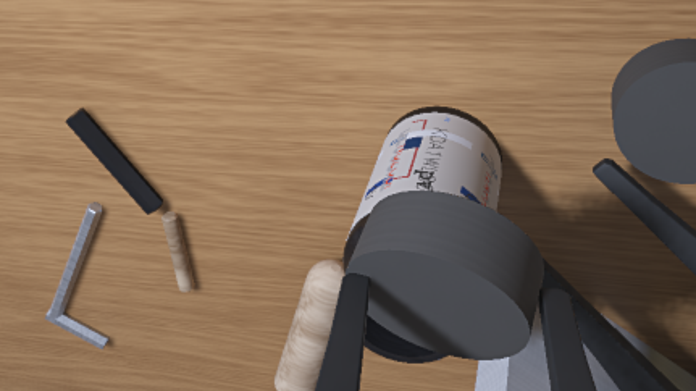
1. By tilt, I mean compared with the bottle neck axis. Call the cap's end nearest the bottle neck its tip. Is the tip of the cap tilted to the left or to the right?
The tip is tilted to the right.
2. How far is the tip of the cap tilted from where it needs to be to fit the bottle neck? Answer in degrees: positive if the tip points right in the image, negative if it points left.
+5°
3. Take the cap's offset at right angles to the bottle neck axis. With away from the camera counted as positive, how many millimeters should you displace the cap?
32 mm
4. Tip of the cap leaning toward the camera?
Yes
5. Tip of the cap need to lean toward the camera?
No
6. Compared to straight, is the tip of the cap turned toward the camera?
Yes
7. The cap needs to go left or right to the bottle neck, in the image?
Left
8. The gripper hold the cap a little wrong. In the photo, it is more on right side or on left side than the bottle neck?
Right side
